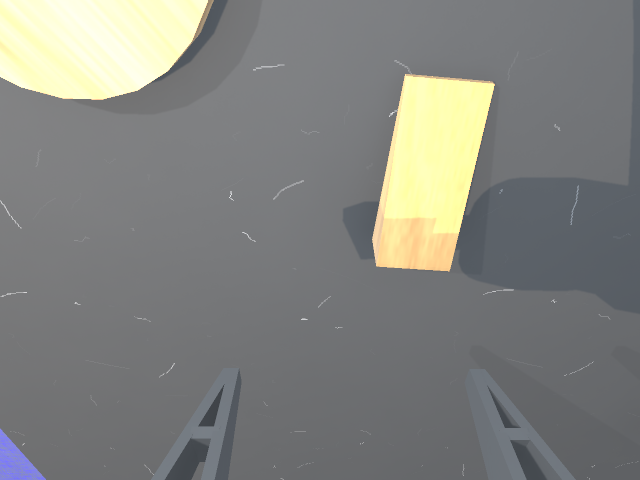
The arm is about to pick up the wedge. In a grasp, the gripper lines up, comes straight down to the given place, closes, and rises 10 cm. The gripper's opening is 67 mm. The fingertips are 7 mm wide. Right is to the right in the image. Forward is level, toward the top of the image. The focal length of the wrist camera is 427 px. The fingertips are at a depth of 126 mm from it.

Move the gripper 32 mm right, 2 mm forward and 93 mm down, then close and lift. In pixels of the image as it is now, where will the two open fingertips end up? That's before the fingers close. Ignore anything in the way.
(338, 199) and (482, 199)

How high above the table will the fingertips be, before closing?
5 mm

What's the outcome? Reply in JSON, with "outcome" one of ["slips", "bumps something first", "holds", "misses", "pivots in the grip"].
{"outcome": "holds"}

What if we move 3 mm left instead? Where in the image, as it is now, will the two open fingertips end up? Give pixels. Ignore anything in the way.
(231, 374) and (457, 375)

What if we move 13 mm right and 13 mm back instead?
(285, 399) and (498, 400)

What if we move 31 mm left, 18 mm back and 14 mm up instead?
(134, 452) and (362, 453)

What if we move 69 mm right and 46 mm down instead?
(438, 272) and (614, 273)

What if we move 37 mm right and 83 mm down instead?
(350, 217) and (499, 217)

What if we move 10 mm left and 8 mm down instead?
(211, 352) and (426, 353)

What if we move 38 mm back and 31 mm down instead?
(262, 366) and (426, 366)
